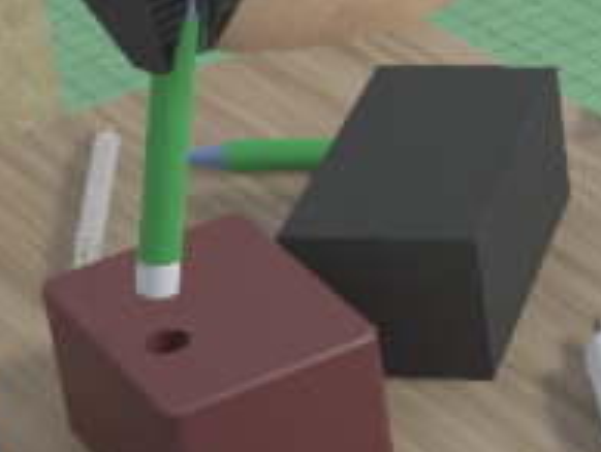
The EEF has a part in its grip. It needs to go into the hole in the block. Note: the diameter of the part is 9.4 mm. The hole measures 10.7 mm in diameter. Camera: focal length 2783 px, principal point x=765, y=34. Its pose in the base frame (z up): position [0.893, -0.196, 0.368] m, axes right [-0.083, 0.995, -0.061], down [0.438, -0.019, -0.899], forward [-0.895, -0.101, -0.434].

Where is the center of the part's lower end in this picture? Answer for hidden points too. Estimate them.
x=156, y=292

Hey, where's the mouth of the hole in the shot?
x=166, y=341

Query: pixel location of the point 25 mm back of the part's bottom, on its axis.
x=164, y=190

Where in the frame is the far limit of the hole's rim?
x=164, y=330

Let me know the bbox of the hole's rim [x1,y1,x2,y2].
[143, 329, 190, 354]

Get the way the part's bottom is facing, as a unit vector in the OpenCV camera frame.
[-0.14, 0.93, 0.33]

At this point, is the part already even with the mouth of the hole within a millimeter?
No

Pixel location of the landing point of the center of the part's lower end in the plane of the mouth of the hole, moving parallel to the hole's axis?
x=165, y=341

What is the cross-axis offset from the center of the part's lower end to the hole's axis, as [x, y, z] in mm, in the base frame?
[0.1, 0.3, 0.0]

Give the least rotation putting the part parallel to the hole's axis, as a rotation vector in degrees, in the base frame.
[11, 7, 0]

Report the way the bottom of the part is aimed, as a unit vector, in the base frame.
[0.12, -0.19, -0.97]
